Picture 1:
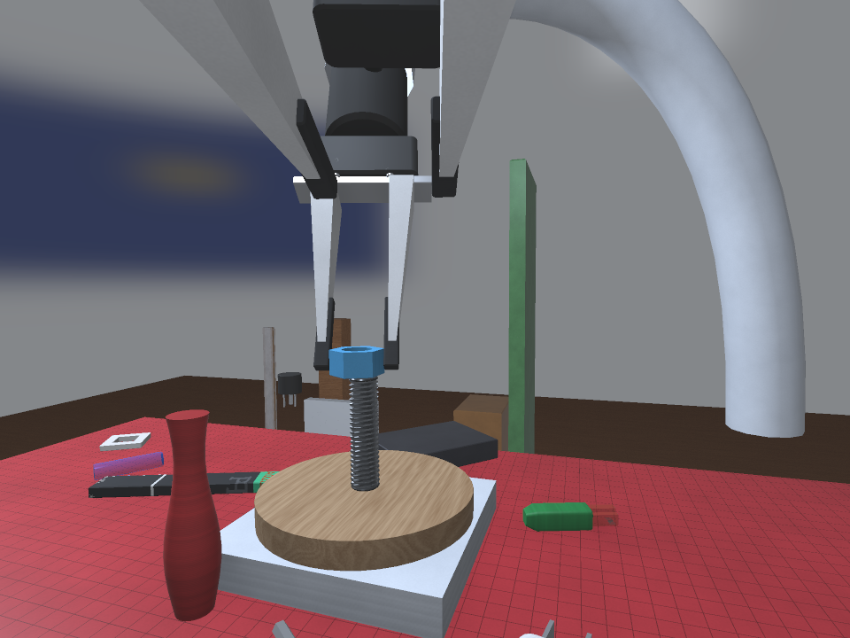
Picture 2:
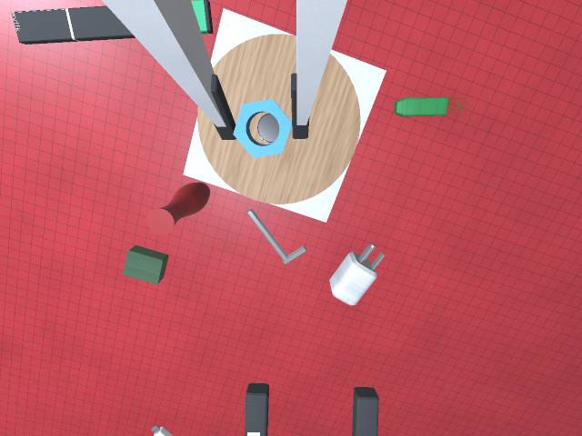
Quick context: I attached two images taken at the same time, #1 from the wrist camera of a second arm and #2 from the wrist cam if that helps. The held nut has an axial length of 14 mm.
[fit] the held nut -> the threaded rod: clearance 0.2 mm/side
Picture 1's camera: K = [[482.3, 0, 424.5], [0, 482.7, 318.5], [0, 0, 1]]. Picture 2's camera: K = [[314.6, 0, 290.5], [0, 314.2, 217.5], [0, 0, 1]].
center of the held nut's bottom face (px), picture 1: [357, 374]
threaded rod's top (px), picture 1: [363, 377]
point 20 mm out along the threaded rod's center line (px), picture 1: [363, 340]
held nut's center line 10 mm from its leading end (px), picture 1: [357, 355]
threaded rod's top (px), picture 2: [271, 128]
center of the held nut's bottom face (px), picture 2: [265, 128]
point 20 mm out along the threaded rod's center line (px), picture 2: [268, 128]
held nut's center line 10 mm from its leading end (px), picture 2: [263, 128]
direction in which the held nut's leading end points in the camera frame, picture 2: [0.01, -0.29, 0.96]
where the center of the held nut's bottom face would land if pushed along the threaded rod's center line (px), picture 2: [265, 128]
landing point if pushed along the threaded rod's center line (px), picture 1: [357, 377]

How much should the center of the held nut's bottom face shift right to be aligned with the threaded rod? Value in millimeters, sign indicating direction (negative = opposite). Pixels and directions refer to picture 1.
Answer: 3.4

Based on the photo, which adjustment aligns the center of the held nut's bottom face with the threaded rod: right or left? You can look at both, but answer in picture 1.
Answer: right
